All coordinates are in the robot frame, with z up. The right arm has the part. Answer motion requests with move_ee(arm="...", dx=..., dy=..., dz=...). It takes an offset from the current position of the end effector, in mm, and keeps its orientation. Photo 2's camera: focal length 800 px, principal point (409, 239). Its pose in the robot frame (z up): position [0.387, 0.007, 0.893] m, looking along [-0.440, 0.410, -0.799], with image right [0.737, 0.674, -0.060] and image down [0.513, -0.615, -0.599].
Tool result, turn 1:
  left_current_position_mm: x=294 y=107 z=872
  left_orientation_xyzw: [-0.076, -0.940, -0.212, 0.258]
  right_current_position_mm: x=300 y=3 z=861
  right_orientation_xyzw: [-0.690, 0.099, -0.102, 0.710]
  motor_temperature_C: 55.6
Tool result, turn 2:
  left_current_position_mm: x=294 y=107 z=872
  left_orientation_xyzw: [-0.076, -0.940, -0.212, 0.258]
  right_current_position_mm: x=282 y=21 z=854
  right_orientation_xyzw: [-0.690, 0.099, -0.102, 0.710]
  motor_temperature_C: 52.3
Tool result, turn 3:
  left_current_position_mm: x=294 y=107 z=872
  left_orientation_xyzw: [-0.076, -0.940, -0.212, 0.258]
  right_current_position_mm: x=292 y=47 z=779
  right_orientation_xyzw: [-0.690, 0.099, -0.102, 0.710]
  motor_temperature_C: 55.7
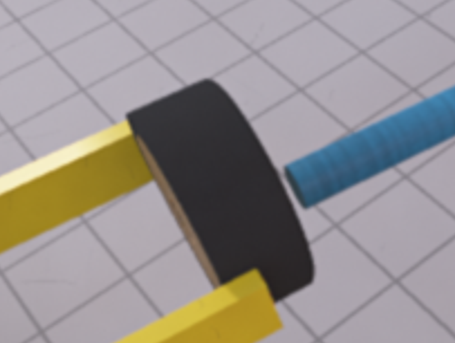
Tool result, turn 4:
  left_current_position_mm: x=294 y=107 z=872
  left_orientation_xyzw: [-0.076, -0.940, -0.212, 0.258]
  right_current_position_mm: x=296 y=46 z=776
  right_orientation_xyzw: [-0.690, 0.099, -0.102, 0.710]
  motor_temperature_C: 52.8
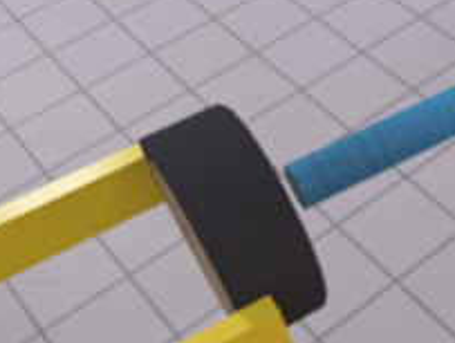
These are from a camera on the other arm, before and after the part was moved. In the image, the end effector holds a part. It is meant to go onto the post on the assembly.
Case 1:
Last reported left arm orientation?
[-0.076, -0.940, -0.212, 0.258]

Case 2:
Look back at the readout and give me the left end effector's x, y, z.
x=294 y=107 z=872
